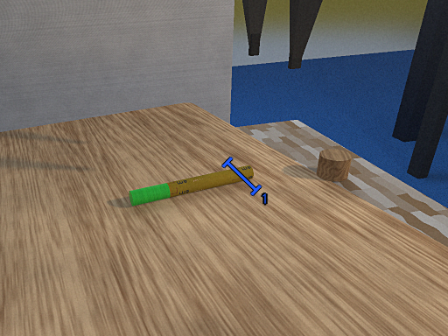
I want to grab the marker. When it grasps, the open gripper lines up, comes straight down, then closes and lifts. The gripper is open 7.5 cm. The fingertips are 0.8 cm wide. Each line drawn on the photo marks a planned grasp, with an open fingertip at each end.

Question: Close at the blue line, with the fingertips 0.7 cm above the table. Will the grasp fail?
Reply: No.
